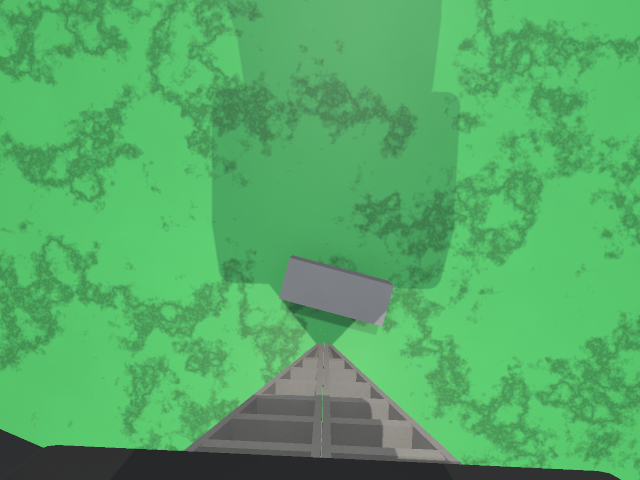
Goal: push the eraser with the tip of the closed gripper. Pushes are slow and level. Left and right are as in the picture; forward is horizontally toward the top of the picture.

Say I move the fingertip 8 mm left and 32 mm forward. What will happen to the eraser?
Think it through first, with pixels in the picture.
The push goes from (323, 350) to (308, 288).
In the picture, it goes mostly up.
The center of mass is at (335, 289).
The push's line passes left of the center of mass.
Pushing up, left of the center of mass, turns it clockwise.
Answer: It slides, and turns clockwise by about 25° (seen from above).
